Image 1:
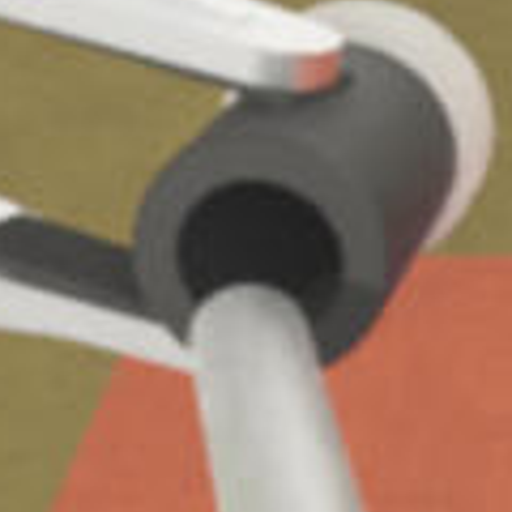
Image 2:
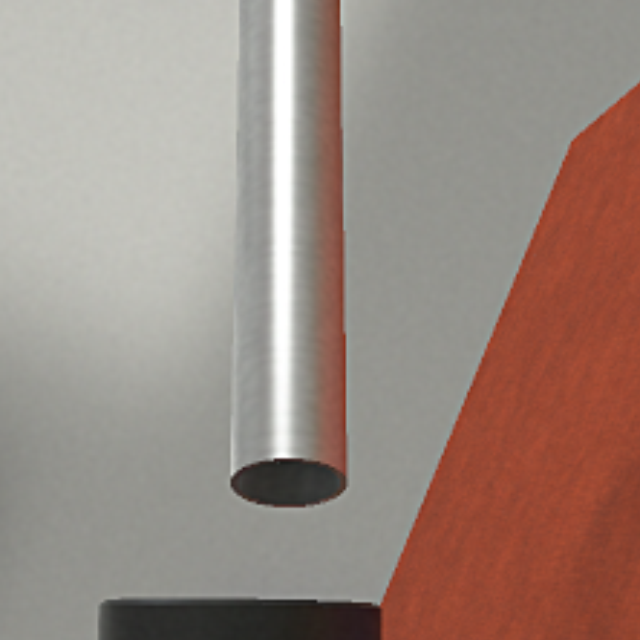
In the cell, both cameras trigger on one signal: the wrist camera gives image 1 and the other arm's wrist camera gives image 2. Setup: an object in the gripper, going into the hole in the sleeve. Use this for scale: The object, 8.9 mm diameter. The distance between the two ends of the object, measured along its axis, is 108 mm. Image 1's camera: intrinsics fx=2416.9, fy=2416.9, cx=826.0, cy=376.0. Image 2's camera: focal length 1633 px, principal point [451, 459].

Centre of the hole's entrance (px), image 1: [260, 260]
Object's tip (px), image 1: [249, 340]
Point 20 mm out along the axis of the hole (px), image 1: [190, 349]
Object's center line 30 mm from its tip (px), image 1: [287, 496]
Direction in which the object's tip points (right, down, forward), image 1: [-0.30, -0.36, 0.89]
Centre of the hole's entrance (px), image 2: [242, 602]
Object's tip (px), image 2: [288, 483]
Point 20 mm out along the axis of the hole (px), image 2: [249, 338]
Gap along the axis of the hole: 9.1 mm
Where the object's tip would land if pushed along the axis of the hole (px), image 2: [286, 603]
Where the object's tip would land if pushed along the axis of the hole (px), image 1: [278, 300]
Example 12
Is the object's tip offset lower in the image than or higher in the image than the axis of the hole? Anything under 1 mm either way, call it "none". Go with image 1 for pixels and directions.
Lower
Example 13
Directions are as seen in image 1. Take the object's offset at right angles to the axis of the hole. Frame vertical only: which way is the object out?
Toward the bottom
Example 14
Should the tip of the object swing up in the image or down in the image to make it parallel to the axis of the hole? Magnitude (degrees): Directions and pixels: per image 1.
0°
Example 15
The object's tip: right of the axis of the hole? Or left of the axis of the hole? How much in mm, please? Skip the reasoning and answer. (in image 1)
Right, 1.2 mm
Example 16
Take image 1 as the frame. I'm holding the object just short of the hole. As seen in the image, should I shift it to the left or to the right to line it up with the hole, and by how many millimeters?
To the left, 1.2 mm
